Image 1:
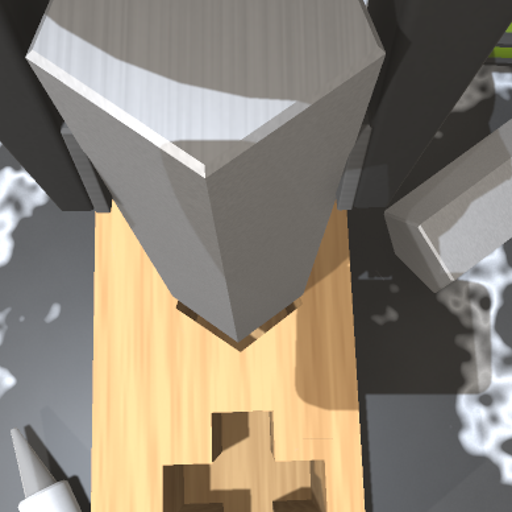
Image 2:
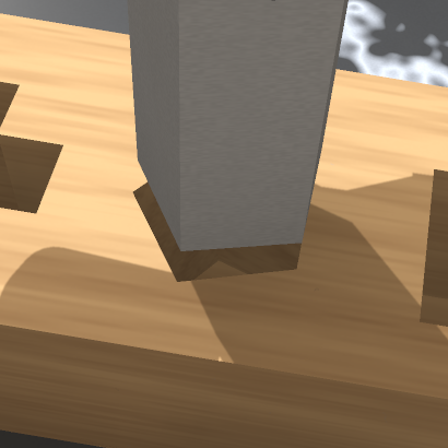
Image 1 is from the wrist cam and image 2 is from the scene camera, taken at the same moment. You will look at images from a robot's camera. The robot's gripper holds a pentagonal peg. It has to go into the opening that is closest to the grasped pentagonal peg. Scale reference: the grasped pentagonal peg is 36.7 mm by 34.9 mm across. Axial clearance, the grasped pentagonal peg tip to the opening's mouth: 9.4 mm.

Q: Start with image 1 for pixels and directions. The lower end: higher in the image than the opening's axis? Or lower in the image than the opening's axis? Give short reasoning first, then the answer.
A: Lower end at (237, 275), opening at (238, 285)
Gap along the axis ≈ 9.4 mm
Pushed straight in, it lands at (238, 282)
Its miss has a component of 3.5 px toward the top of the picture
Scale that way ≈ 3.28 px/mm
Offset = 3.5 / 3.28 = 1.1 mm
Answer: higher
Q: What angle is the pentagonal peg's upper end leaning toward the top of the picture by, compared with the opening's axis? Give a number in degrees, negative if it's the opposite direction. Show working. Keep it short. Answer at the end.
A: Lower end at (237, 275)
50 mm back along its center line: (230, 215)
If it were straight, that would be at (230, 222)
The difference has a component of 6.9 px toward the top of the picture
At about 4.68 px/mm, that's 6.9 / 4.68 = 1.5 mm
Its upper end leans asin(1.5 / 50) = 2° that way, so its lower end points toward the bottom of the picture
Answer: +2
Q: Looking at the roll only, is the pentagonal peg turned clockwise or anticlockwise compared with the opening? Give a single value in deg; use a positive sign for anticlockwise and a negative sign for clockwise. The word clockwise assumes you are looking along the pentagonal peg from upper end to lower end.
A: -1
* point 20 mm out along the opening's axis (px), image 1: (236, 270)
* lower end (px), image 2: (233, 182)
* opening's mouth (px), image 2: (228, 208)
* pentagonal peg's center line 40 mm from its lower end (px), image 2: (243, 40)
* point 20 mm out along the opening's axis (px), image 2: (228, 147)
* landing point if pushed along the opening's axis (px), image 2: (233, 209)
